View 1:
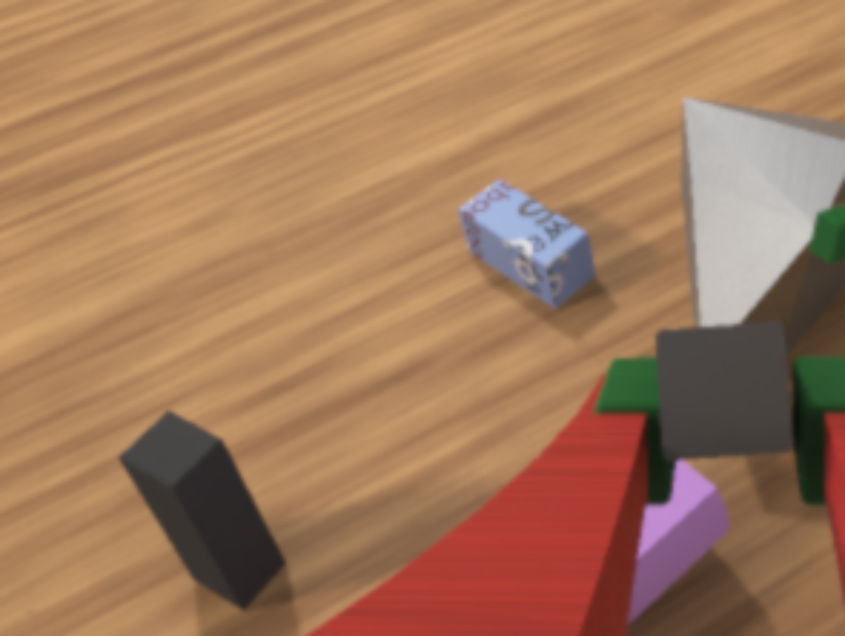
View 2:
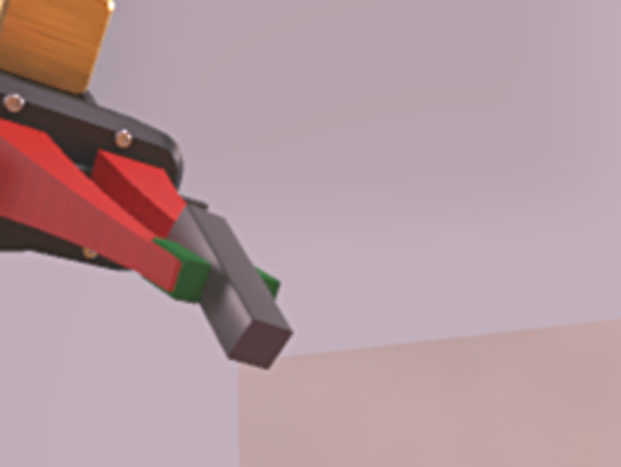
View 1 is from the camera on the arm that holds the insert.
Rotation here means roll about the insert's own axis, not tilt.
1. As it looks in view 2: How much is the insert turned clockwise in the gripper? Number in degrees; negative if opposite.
4.0

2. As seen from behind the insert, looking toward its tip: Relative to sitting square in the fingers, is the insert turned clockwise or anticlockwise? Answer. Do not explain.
Anticlockwise

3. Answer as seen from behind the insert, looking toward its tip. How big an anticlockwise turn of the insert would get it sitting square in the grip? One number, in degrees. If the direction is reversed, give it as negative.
-4.0
